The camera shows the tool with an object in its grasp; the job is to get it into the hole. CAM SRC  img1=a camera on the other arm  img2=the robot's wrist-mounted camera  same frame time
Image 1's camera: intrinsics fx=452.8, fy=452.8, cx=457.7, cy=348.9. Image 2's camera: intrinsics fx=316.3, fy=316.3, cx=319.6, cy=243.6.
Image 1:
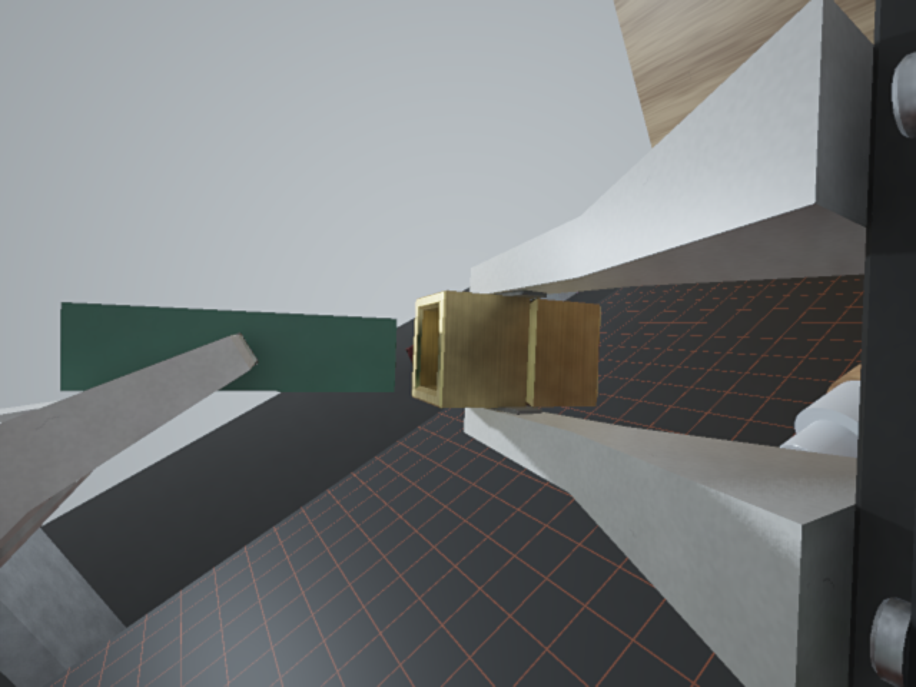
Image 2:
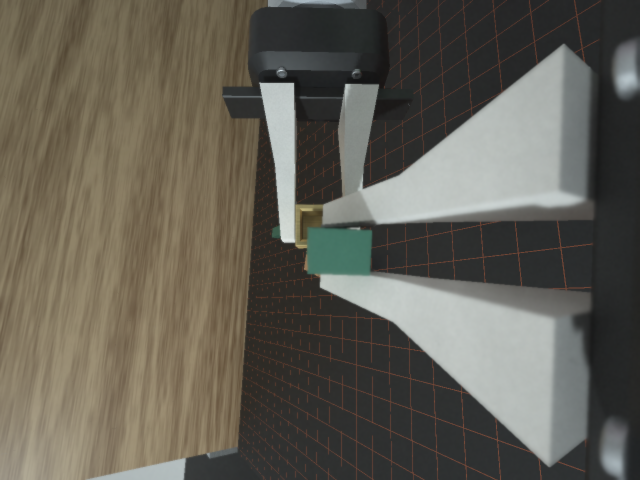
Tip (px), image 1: (391, 353)
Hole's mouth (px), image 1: (426, 348)
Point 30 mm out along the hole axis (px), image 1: (261, 341)
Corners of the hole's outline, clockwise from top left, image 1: (419, 310), (438, 305), (435, 391), (415, 385)
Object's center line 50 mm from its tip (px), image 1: (107, 346)
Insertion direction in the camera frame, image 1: [0.92, 0.04, 0.38]
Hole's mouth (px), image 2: (321, 224)
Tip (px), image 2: (325, 240)
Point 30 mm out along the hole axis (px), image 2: (324, 215)
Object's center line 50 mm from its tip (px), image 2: (337, 250)
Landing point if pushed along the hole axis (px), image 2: (324, 241)
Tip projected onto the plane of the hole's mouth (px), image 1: (415, 354)
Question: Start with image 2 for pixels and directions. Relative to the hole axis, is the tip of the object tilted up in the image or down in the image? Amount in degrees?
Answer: Up, 6°
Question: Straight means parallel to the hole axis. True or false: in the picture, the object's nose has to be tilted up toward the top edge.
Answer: False
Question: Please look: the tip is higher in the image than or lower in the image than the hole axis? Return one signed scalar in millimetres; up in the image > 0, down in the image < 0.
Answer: -6.9
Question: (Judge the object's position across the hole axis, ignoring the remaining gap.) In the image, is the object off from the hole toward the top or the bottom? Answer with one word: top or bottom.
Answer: bottom
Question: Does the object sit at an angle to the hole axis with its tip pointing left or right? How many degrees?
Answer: Left, 1°
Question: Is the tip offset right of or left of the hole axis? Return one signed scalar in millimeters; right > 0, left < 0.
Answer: 1.4
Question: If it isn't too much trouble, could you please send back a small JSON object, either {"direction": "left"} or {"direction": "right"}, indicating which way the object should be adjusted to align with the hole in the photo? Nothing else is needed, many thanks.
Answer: {"direction": "left"}
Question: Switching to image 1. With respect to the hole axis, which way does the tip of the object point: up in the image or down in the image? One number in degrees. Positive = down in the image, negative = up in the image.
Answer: -1
